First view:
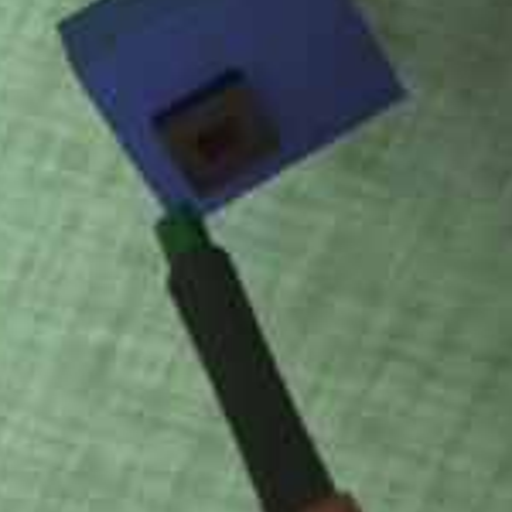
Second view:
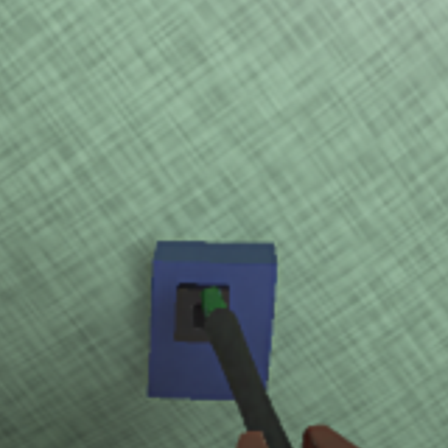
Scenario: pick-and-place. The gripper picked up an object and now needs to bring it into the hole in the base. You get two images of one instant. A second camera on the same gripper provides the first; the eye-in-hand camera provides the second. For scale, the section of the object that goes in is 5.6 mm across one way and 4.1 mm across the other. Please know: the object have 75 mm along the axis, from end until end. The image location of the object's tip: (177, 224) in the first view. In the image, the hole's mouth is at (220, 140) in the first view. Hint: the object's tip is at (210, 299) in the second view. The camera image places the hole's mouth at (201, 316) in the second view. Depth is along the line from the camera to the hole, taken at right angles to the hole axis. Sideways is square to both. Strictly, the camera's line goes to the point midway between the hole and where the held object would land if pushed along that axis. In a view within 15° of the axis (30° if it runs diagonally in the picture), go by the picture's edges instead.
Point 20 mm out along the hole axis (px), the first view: (274, 238)
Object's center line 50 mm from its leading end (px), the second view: (264, 430)
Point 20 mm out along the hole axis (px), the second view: (198, 356)
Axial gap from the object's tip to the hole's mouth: 12 mm
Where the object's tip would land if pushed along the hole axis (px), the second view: (211, 278)
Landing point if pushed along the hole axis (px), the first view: (152, 167)
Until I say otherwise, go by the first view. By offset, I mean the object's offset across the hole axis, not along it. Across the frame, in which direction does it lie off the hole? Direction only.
left
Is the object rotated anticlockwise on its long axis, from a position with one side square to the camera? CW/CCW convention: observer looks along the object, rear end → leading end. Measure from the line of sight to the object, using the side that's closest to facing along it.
Yes
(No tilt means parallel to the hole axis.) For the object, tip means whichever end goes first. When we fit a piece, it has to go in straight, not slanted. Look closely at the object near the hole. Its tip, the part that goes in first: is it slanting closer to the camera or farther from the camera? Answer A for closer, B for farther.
B
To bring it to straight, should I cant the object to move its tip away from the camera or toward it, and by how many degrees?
Tip toward the camera, 11°
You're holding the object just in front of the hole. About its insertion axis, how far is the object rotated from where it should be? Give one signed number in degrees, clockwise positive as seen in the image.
-11°
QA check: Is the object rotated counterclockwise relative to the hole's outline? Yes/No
Yes
